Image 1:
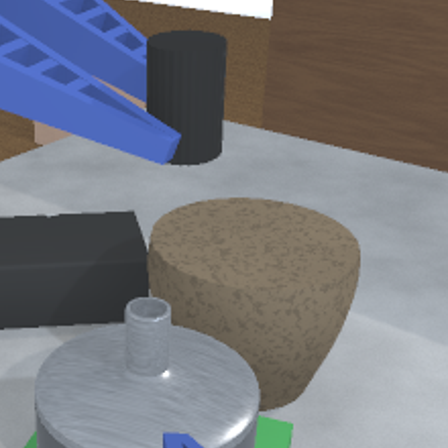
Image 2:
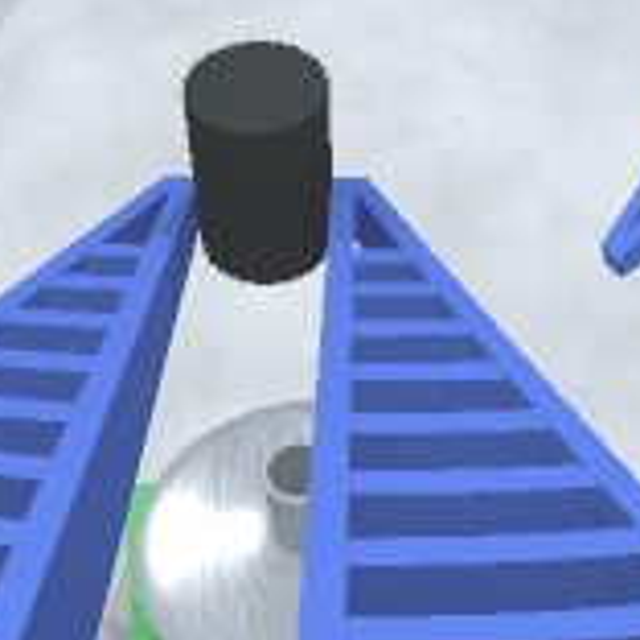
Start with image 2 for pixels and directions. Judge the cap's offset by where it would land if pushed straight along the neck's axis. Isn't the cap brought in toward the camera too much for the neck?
No

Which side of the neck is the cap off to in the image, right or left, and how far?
Right, 1.1 mm

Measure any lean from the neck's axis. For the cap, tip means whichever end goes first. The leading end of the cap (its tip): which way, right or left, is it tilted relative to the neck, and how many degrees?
Left, 3°
